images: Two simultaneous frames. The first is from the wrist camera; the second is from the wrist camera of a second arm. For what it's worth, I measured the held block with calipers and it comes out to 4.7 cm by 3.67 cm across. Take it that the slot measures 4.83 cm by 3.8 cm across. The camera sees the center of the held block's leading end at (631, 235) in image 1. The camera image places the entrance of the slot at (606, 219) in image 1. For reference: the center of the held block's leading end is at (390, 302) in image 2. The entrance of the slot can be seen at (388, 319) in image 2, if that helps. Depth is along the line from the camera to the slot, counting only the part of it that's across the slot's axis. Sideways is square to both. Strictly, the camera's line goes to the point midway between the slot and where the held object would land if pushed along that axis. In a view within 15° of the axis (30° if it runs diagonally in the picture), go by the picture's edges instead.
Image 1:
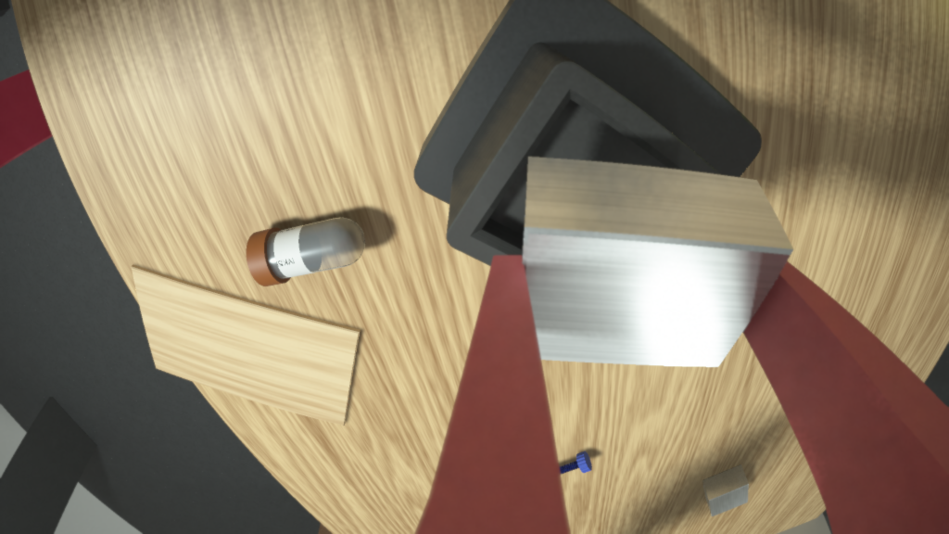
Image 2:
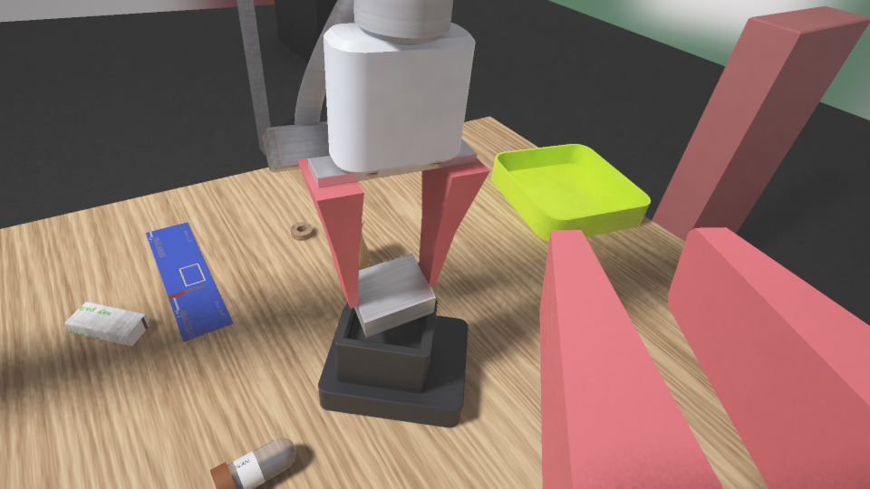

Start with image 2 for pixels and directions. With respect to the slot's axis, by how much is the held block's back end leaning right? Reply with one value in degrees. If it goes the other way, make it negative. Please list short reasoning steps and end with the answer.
Leading end at (390, 302)
20 mm back along its center line: (390, 286)
If it were straight, that would be at (391, 280)
The difference has a component of 1.0 px left
At about 1.57 px/mm, that's 1.0 / 1.57 = 0.6 mm
Its back end leans asin(0.6 / 20) = 2° that way, so its leading end points right
=> -2
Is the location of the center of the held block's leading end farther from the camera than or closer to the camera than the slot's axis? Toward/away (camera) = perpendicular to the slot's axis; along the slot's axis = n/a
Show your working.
Image 2: leading end at (390, 302), slot at (388, 319)
Image 1: leading end at (631, 235), slot at (606, 219)
Let g be the gap along the axis, d the offset away from image 2's camera, and s the offset to the right in image 2
s ≈ 0.6 mm
In image 2 it looks 11.4 mm out along the axis: 0.66 g + 0.75 d = 11.4
In image 1 it looks 5.7 mm out along the axis: 0.54 g - 0.48 d + 0.69 s = 5.7
Solving: g = 13.1 mm, d = 3.7 mm
=> Farther
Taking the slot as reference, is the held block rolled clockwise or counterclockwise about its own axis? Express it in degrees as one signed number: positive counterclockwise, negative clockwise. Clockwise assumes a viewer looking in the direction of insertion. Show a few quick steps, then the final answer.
Across its leading end, its midline runs from (357, 313) to (421, 291)
Matched to the slot, that would run from (356, 297) to (424, 306)
So it's rolled about 31° counterclockwise
=> 31
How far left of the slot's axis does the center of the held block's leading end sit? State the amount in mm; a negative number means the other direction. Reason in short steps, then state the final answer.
Leading end at (390, 302), slot at (388, 319)
Gap along the axis ≈ 13.1 mm
Pushed straight in, it lands at (389, 315)
Its miss has a component of 0.8 px right
Scale that way ≈ 1.47 px/mm
Offset = 0.8 / 1.47 = 0.5 mm
=> -0.5
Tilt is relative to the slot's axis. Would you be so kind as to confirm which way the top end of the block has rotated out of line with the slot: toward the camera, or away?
Toward
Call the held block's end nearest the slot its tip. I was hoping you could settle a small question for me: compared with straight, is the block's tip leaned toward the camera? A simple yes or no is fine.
No
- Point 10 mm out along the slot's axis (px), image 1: (617, 240)
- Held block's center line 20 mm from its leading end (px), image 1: (644, 307)
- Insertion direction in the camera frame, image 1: [0.00, -0.56, 0.83]
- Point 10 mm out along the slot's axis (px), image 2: (389, 309)
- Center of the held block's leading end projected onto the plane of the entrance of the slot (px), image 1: (615, 207)
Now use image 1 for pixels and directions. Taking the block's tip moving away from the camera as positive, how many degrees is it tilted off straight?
-6°
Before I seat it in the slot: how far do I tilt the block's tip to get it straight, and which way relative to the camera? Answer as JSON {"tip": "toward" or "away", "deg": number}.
{"tip": "away", "deg": 6}
